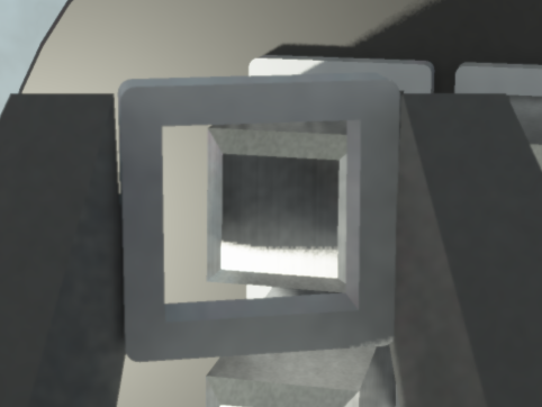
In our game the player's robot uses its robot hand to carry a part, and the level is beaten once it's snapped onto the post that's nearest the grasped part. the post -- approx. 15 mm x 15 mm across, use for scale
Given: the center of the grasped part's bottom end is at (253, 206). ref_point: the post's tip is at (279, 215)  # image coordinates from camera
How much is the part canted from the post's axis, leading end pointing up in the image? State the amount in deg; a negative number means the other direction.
1
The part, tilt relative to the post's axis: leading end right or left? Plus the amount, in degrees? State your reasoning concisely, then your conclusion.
Leading end at (253, 206)
10 mm back along its center line: (276, 241)
If it were straight, that would be at (222, 237)
The difference has a component of 51.6 px right
At about 13.28 px/mm, that's 51.6 / 13.28 = 3.9 mm
Its back end leans asin(3.9 / 10) = 23° that way, so its leading end points left
Final answer: Left, 23°
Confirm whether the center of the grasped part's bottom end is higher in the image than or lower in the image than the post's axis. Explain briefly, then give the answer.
Leading end at (253, 206), post at (279, 215)
Gap along the axis ≈ 13.0 mm
Pushed straight on, it lands at (286, 175)
Its miss has a component of 40.7 px up in the image
Scale that way ≈ 10.62 px/mm
Offset = 40.7 / 10.62 = 3.8 mm
Final answer: Higher
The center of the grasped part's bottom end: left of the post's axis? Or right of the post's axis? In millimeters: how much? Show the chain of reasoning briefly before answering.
Leading end at (253, 206), post at (279, 215)
Gap along the axis ≈ 13.0 mm
Pushed straight on, it lands at (286, 175)
Its miss has a component of 7.2 px right
Scale that way ≈ 10.61 px/mm
Offset = 7.2 / 10.61 = 0.7 mm
Final answer: Right, 0.7 mm
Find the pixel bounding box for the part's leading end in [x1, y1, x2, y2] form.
[117, 71, 384, 342]
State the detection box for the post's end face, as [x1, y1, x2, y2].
[221, 153, 339, 277]
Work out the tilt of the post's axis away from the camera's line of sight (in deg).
18°
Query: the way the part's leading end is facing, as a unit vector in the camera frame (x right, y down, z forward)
[-0.17, -0.14, 0.98]
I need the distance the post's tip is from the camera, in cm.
11.1 cm
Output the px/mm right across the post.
10.6
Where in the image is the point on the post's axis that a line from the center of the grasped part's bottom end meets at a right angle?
(245, 252)
